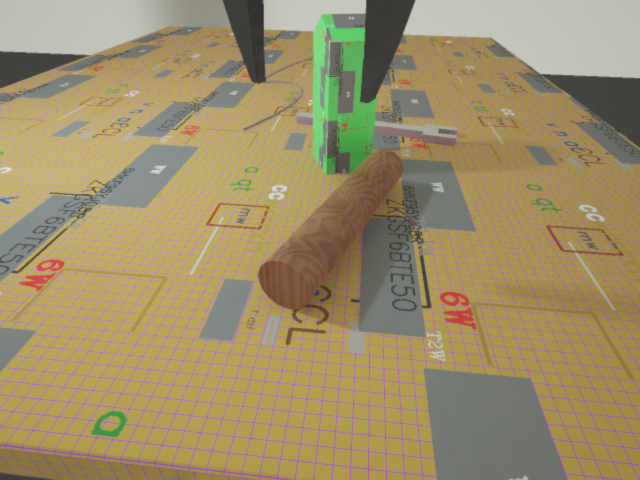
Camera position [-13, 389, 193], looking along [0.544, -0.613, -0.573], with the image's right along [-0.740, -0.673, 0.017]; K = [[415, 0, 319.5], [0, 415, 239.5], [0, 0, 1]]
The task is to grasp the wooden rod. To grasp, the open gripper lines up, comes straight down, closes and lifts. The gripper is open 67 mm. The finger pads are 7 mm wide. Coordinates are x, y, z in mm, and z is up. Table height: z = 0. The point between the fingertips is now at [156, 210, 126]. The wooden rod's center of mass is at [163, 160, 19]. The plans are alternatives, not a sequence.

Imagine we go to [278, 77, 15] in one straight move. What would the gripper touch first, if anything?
The carton

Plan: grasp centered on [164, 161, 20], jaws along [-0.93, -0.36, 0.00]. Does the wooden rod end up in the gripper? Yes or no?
Yes

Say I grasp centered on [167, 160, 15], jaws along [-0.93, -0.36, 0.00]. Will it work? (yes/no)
yes
